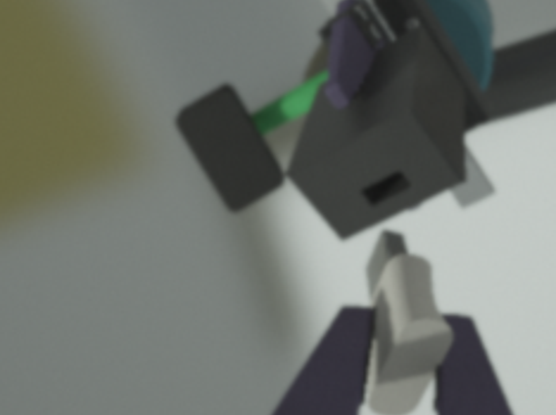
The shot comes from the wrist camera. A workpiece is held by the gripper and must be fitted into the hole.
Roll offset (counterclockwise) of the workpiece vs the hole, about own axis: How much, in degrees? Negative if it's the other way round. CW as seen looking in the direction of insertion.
36
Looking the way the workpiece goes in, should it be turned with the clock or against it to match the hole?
With it
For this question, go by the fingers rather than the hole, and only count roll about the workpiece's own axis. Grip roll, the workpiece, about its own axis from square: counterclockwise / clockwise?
Clockwise
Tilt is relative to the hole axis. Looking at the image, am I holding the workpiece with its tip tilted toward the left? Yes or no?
Yes
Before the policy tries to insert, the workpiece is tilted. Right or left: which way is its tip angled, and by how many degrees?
Left, 10 degrees
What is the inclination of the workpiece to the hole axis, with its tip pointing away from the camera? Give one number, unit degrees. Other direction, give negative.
8
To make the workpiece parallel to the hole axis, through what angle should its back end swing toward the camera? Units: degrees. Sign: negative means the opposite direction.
-8
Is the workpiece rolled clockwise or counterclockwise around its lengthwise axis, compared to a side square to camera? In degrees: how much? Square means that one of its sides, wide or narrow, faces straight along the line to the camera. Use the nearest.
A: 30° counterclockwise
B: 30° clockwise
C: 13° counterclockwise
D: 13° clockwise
B
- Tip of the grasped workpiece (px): (384, 251)
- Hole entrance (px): (386, 189)
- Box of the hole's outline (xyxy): [359, 170, 412, 207]
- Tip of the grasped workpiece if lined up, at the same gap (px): (376, 255)
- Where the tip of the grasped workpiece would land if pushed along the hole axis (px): (393, 185)
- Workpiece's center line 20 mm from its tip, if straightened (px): (377, 305)
